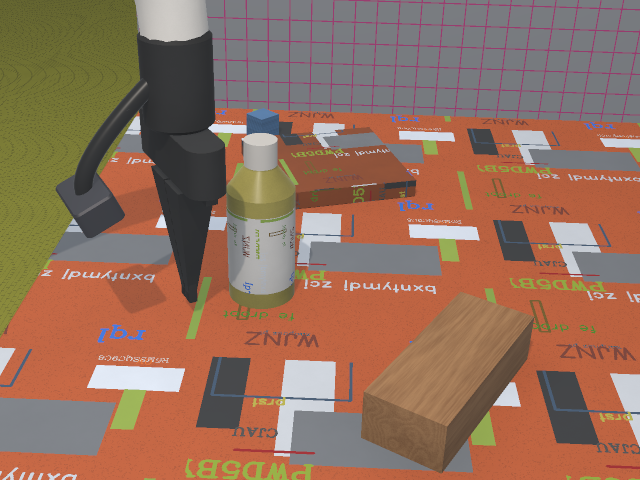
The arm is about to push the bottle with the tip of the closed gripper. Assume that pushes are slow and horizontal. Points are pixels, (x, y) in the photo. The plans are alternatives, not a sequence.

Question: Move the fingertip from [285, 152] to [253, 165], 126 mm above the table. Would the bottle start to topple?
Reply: Yes.

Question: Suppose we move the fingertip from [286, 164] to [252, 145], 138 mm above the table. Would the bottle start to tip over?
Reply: Yes.
